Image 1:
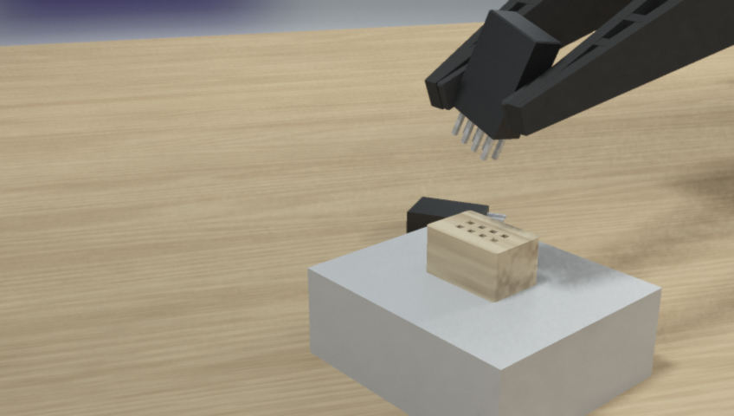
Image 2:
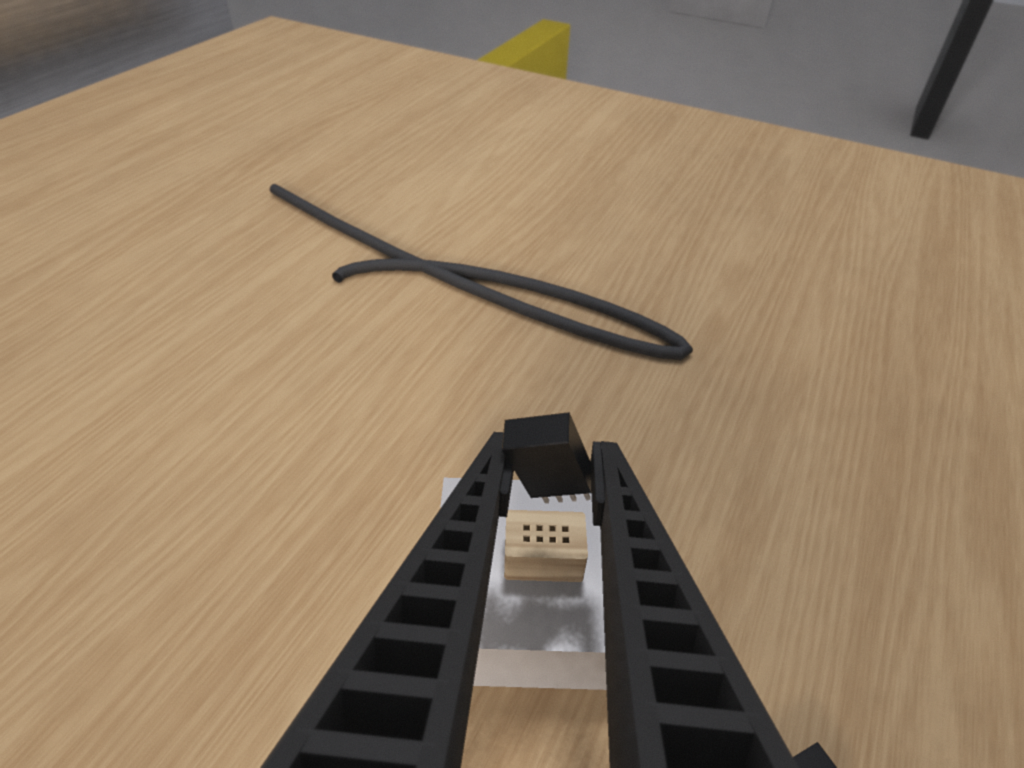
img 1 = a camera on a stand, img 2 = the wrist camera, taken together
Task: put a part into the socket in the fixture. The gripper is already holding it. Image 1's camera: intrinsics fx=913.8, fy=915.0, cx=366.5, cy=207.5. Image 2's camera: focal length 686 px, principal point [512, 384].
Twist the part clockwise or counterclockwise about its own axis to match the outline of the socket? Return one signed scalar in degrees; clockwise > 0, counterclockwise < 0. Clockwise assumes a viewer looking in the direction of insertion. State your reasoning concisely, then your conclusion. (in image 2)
Across its tip, its midline runs from [545, 495] to [590, 491]
Matched to the socket, that would run from [545, 497] to [590, 490]
So it's rolled about 4° clockwise
=> -4
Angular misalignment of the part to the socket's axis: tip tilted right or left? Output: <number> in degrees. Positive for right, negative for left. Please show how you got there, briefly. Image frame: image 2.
Tip at [567, 493]
20 mm back along its center line: [546, 452]
If it were straight, that would be at [575, 440]
The difference has a component of 26.6 px left
At about 4.38 px/mm, that's 26.6 / 4.38 = 6.1 mm
Its back end leans asin(6.1 / 20) = 18° that way, so its tip points right
=> 18
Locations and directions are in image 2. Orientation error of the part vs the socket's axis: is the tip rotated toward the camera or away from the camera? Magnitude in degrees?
11° away
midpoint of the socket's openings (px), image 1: [482, 230]
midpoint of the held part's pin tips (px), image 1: [474, 146]
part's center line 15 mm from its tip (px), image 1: [499, 87]
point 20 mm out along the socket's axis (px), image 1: [486, 146]
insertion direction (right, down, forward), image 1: [0.00, 0.93, 0.36]
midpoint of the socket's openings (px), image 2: [546, 533]
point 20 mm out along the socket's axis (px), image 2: [551, 488]
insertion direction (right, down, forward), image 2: [-0.03, 0.72, 0.69]
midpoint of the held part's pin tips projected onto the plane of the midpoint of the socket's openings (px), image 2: [561, 536]
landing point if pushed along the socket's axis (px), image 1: [471, 224]
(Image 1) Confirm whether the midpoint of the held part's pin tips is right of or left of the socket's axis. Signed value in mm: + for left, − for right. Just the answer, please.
2.6
